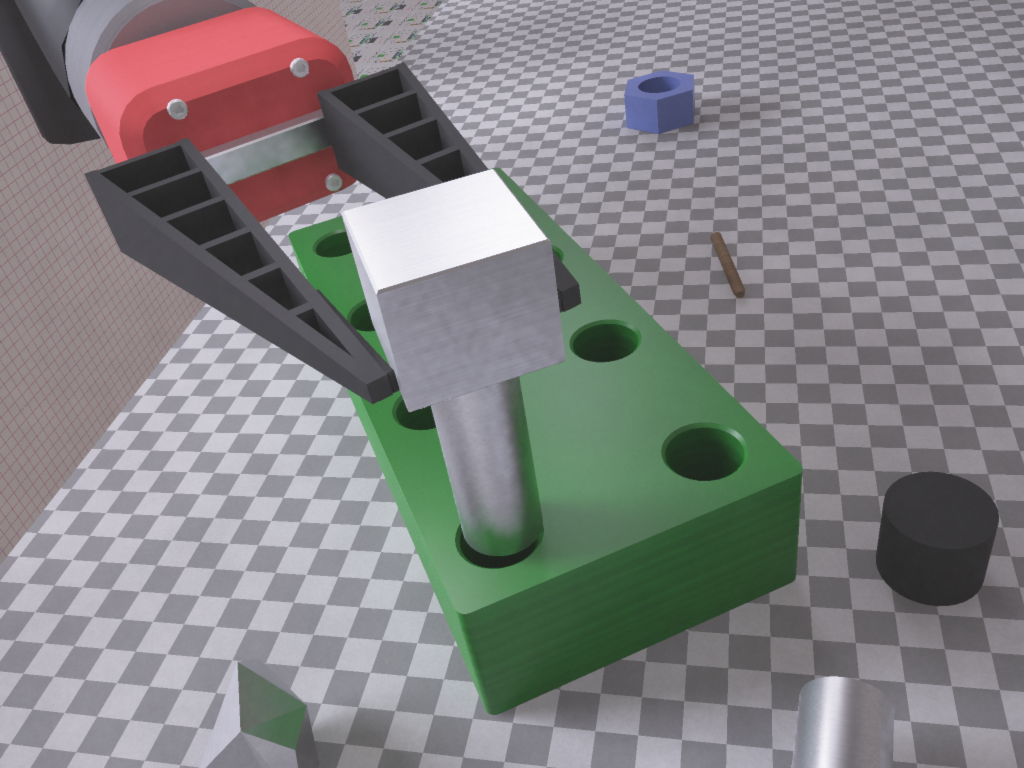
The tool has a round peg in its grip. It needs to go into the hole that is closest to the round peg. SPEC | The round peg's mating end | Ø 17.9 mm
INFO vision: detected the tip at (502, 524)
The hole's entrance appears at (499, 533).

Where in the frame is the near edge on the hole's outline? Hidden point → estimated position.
(506, 564)
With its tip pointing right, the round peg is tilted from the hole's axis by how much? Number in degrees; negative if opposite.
-1
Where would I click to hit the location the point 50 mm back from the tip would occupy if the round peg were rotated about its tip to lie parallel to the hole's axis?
(461, 341)
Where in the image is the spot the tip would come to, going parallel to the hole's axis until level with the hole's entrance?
(504, 530)
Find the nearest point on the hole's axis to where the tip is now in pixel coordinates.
(497, 527)
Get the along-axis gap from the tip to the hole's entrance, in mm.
1.9 mm
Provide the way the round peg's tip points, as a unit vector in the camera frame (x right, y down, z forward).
[0.13, 0.76, 0.64]
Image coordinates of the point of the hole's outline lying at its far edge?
(492, 505)
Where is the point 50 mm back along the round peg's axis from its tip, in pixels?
(465, 345)
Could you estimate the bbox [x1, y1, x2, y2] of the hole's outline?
[459, 504, 539, 565]
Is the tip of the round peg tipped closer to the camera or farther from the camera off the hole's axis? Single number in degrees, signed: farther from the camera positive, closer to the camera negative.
+2
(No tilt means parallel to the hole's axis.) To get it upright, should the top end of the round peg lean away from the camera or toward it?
away
